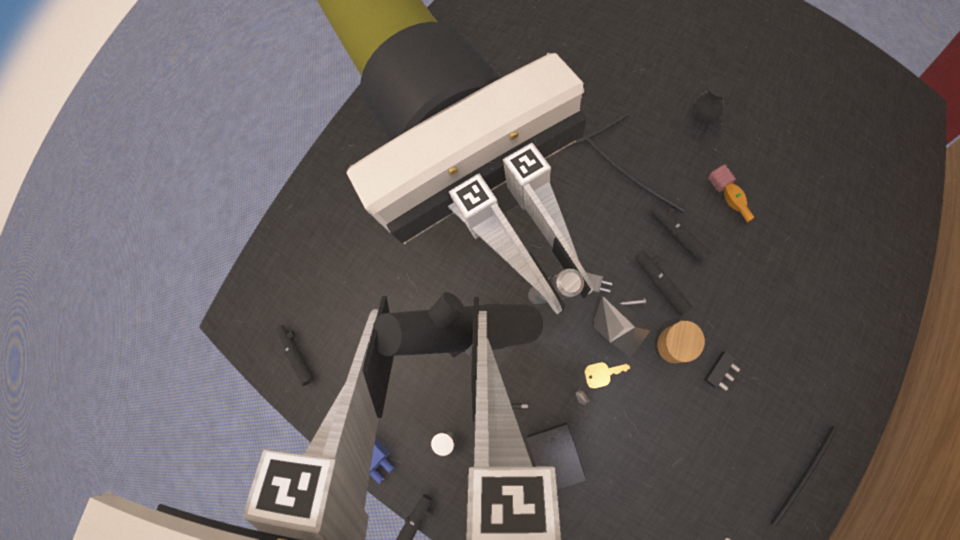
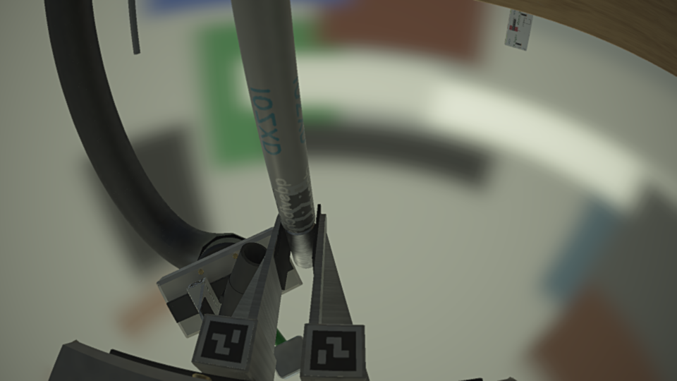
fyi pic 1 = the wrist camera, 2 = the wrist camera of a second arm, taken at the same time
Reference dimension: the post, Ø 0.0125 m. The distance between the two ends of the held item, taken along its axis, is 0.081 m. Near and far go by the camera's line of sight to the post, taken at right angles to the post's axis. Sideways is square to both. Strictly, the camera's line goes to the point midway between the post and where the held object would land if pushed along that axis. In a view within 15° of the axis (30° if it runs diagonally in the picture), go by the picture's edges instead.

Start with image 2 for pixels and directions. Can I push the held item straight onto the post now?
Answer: No. Swing the held item's rear end 33° right and 4° to the far side, pivoting on its leading end. Move the held item 22.7 mm right and 15.0 mm to the near side. Then guide it straight on.
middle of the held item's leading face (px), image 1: (525, 323)
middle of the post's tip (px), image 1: (571, 282)
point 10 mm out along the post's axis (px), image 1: (575, 280)
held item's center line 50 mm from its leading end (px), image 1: (454, 329)
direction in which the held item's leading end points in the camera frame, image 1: [0.55, 0.06, 0.83]
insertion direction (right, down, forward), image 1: [0.01, 0.10, 1.00]
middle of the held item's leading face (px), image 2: (256, 253)
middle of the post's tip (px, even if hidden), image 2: (307, 258)
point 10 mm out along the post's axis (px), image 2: (309, 268)
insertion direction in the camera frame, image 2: [-0.03, -0.68, -0.74]
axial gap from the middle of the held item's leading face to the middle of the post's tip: 4.5 mm
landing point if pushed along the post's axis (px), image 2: (254, 249)
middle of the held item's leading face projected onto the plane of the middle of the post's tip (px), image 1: (525, 323)
